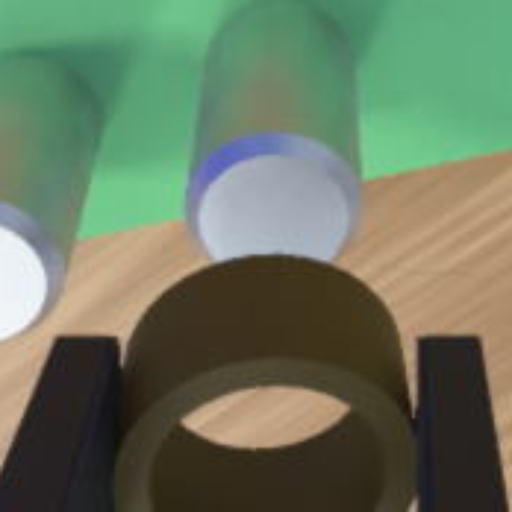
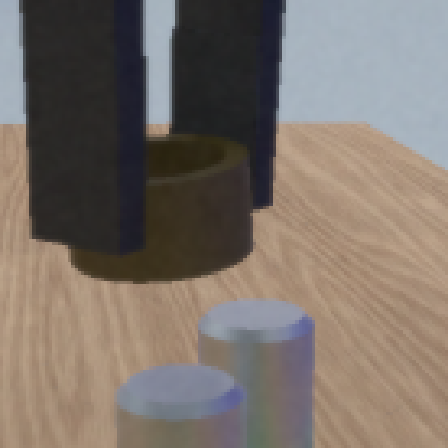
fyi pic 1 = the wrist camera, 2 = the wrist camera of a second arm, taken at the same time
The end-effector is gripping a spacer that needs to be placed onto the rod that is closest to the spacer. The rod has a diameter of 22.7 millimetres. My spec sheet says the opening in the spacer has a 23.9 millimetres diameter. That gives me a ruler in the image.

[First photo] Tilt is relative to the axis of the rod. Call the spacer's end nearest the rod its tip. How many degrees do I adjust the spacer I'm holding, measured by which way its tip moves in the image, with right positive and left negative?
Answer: 3°
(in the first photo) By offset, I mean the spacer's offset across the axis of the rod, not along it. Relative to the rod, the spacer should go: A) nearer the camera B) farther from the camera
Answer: A
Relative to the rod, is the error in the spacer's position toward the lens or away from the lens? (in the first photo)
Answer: Away from the lens
